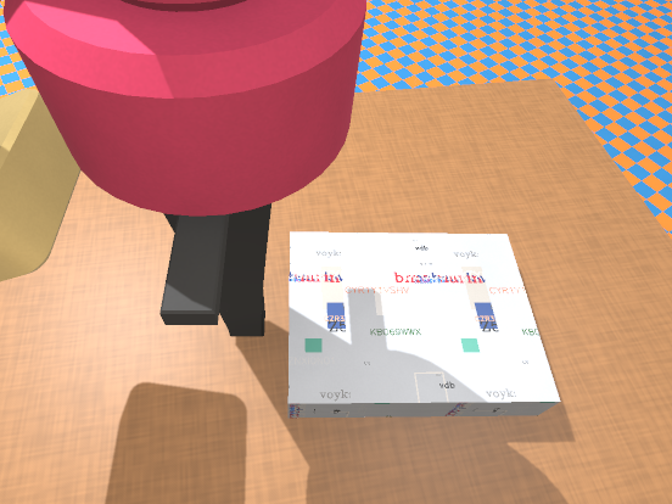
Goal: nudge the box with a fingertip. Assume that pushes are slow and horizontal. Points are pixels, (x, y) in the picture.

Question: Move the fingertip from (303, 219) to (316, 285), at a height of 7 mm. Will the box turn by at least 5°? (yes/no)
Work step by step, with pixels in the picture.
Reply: In the picture, it goes mostly down.
The center of mass is at (406, 318). Projected to the push's height, it's at (404, 322).
The push's line passes left of the center of mass.
Pushing down, left of the center of mass, turns it counterclockwise.
Answer: yes
